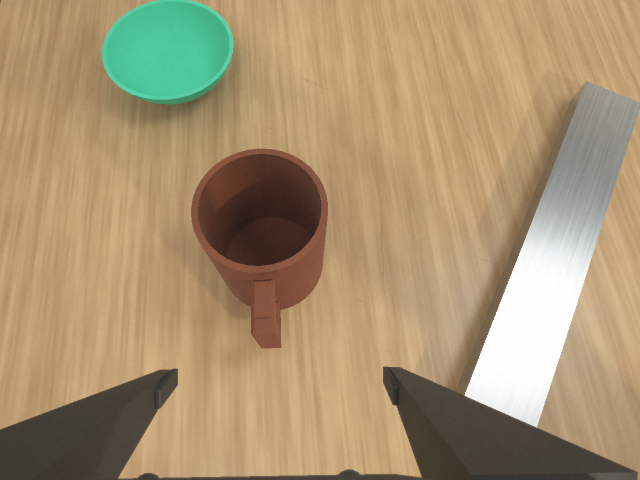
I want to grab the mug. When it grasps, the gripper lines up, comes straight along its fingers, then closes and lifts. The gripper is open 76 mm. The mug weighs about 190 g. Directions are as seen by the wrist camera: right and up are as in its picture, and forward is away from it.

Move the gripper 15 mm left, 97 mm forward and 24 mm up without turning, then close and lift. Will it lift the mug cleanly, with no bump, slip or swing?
Yes
